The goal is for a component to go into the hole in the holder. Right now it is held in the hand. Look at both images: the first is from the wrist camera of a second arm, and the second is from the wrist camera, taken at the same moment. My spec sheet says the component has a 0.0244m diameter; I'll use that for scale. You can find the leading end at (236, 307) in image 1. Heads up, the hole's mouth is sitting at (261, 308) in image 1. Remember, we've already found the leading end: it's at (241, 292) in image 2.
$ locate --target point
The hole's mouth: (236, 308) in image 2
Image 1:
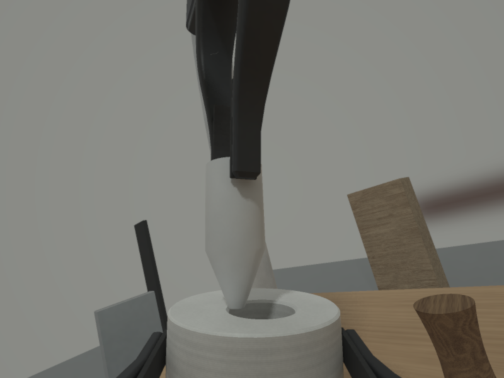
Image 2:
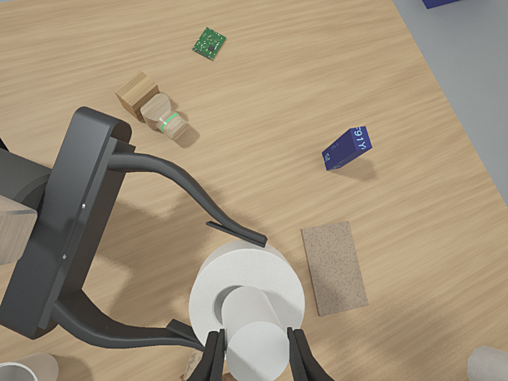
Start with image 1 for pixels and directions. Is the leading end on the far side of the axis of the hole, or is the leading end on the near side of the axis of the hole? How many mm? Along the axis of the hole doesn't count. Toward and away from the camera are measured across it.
Near side, 0.7 mm
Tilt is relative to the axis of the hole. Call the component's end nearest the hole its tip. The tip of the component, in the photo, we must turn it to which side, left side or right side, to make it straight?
left
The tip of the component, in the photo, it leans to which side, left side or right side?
right
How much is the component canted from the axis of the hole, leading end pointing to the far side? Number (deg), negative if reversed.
-5
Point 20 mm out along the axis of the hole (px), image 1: (261, 255)
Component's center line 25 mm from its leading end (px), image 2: (247, 313)
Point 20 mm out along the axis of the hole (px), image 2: (236, 326)
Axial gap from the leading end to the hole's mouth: 0.5 mm
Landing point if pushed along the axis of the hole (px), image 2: (241, 292)
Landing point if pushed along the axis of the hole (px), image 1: (236, 309)
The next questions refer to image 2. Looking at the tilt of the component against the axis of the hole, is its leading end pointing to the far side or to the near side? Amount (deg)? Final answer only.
Near side, 1°
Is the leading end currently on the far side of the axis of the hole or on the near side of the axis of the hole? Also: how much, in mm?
Near side, 9.1 mm
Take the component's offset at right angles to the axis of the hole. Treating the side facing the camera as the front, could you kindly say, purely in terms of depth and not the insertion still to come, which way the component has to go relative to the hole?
Toward the back
